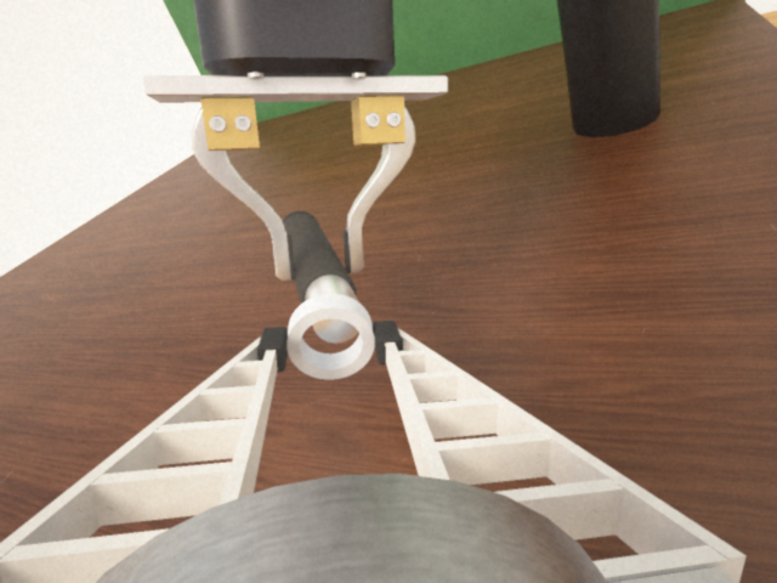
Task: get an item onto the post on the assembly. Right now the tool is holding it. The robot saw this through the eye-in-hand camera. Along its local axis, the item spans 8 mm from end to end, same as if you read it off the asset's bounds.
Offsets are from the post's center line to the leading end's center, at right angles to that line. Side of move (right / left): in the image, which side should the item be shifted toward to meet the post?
Right
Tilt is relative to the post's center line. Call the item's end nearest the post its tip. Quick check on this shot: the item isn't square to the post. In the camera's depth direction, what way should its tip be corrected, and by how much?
Away from the camera, 3.6°
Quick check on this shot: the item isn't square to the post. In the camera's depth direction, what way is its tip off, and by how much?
Toward the camera, 3.6°
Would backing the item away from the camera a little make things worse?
No
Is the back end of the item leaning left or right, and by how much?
Left, 9.9°
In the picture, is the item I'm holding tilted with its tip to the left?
No
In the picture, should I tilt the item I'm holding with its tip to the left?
Yes
